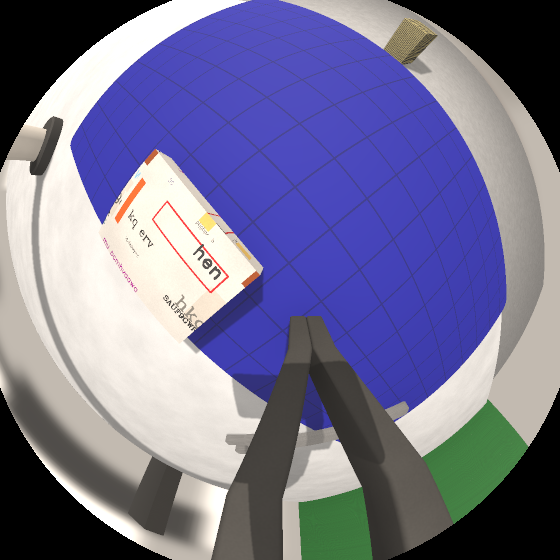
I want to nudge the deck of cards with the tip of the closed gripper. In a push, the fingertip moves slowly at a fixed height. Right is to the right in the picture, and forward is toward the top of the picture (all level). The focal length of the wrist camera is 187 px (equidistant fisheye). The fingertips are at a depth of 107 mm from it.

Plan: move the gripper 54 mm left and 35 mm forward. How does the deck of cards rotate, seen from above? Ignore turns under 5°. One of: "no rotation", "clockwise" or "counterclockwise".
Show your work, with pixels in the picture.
The push goes from (304, 330) to (209, 272).
In the picture, it goes mostly left.
The center of mass is at (166, 246).
The push's line passes through the center of mass.
Pushing left, through the center of mass, slides it with almost no turn.
Answer: no rotation
